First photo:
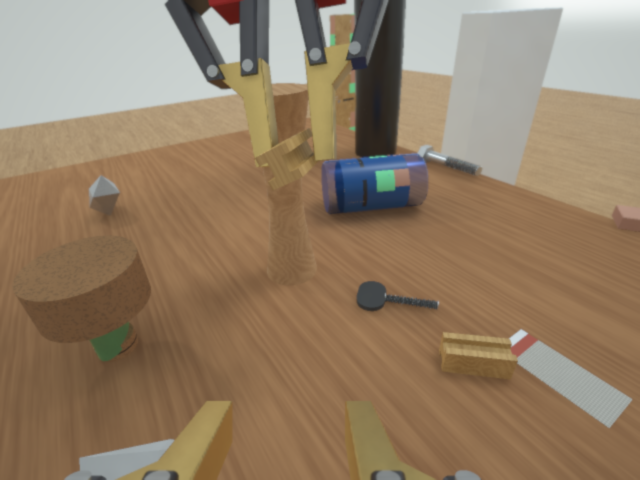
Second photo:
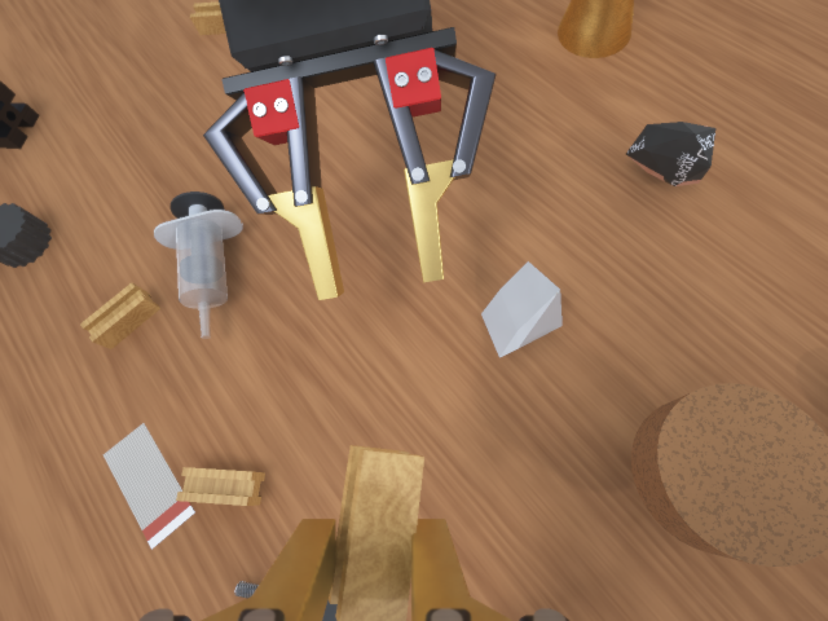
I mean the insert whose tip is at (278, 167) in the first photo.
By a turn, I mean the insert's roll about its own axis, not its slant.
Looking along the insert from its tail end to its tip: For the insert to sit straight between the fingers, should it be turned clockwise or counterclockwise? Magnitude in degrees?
counterclockwise, 19°
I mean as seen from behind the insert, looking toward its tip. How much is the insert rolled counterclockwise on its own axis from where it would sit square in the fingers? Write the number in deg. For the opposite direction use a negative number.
-19
